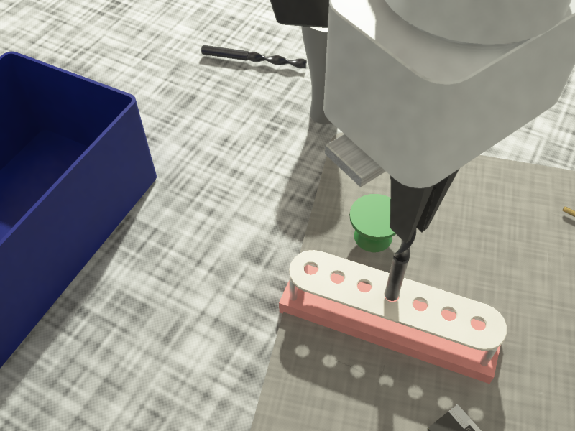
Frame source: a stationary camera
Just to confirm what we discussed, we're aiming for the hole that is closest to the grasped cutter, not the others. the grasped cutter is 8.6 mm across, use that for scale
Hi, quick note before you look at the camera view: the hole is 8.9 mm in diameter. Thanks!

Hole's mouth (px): [392, 295]
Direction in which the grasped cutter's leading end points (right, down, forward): [0.01, 0.59, 0.81]
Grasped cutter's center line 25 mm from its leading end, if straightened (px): [396, 273]
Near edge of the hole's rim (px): [390, 301]
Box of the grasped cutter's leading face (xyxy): [385, 290, 397, 300]
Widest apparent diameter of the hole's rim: 15 px
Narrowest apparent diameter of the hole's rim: 12 px
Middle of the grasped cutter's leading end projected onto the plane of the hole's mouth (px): [391, 296]
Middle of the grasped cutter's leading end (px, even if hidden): [391, 295]
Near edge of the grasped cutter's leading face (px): [390, 300]
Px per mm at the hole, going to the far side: 1.4
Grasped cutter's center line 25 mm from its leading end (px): [397, 274]
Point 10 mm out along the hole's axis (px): [394, 286]
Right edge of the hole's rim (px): [399, 297]
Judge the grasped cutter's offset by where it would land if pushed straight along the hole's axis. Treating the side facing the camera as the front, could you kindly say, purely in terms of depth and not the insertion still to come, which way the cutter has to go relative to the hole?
Toward the back
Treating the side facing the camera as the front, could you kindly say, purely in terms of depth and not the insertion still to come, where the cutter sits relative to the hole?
In front of it
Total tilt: 1°
